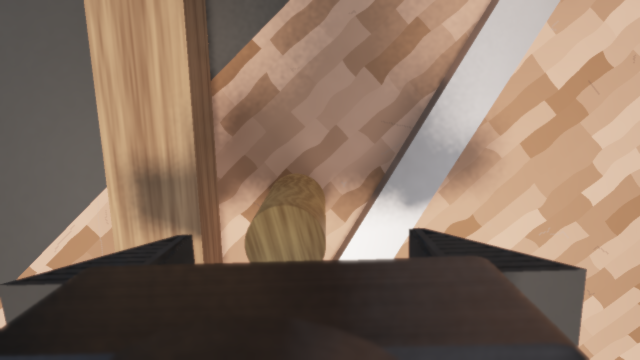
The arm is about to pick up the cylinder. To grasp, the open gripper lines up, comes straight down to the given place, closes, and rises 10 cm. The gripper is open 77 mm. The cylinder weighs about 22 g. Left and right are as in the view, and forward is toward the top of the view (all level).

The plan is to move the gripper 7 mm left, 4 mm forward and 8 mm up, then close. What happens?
The fingers miss it, and close on air.
